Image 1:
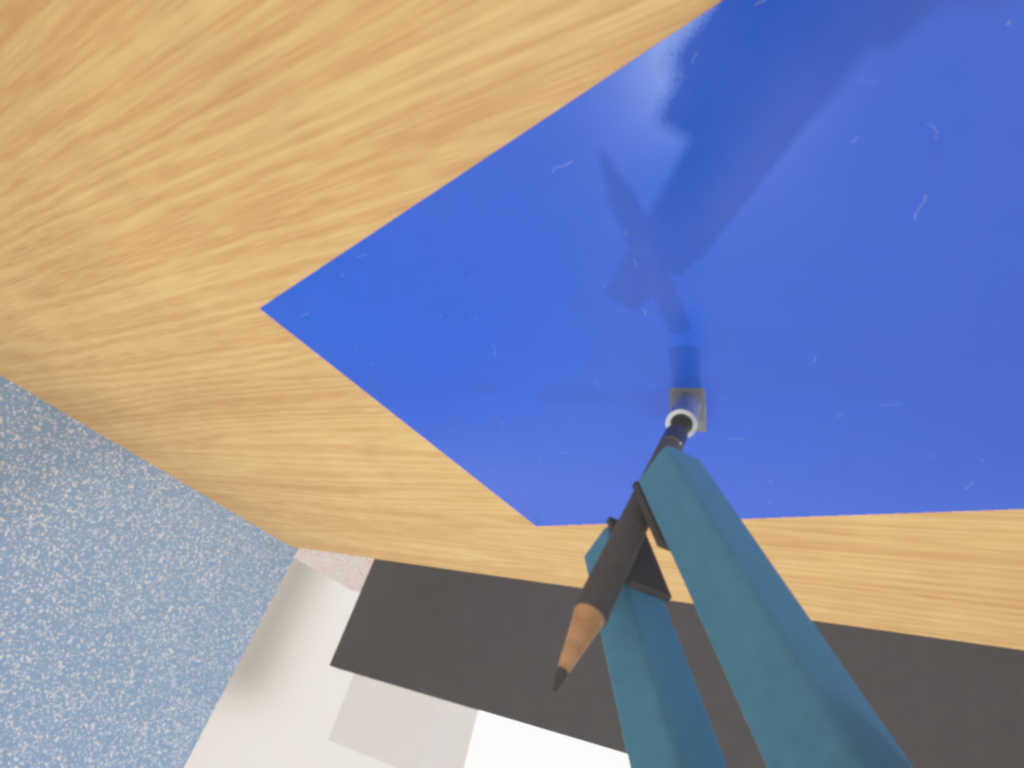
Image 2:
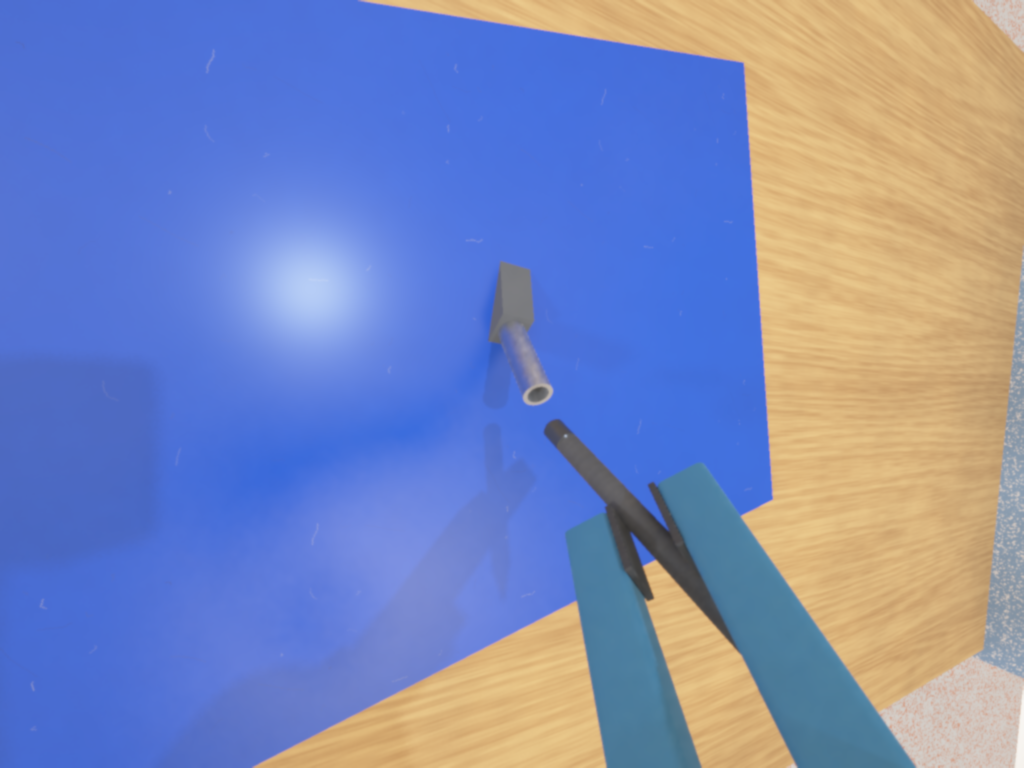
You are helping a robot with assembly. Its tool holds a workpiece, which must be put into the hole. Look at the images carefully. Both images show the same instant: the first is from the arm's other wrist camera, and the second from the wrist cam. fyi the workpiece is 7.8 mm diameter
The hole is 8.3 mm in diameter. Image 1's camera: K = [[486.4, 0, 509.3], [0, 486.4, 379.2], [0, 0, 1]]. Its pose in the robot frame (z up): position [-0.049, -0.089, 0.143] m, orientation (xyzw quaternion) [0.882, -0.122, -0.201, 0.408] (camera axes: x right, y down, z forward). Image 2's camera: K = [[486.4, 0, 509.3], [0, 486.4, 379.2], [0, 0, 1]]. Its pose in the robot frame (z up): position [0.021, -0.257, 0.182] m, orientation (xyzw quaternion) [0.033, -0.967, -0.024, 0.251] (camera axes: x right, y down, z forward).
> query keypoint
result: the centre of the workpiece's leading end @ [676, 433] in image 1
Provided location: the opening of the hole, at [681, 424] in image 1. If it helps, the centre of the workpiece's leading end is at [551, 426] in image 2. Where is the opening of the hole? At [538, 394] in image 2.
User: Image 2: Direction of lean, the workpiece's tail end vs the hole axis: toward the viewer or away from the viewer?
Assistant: toward
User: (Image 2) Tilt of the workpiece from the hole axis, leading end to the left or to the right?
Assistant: left
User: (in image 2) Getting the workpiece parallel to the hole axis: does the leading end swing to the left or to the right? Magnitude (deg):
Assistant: right, 16°
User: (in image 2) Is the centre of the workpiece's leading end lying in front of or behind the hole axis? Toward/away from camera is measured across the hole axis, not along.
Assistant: behind
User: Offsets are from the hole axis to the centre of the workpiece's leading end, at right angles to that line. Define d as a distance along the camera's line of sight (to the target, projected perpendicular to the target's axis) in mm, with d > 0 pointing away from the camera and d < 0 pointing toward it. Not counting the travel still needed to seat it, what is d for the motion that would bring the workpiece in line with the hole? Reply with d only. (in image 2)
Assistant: -0.6
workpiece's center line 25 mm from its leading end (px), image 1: [658, 471]
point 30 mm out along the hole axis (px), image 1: [674, 446]
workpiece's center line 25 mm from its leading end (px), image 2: [595, 473]
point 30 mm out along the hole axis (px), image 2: [566, 461]
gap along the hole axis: 14.7 mm
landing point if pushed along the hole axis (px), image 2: [538, 395]
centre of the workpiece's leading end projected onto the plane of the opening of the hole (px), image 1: [680, 423]
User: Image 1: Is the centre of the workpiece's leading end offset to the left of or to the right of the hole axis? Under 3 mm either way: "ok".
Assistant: ok
